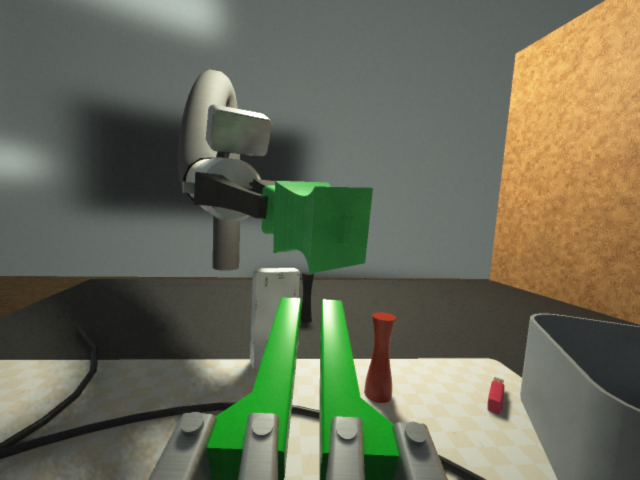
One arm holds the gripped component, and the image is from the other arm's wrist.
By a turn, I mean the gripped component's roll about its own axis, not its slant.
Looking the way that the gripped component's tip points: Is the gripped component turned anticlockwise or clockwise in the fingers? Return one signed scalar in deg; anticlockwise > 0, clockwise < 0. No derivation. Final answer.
-4.5
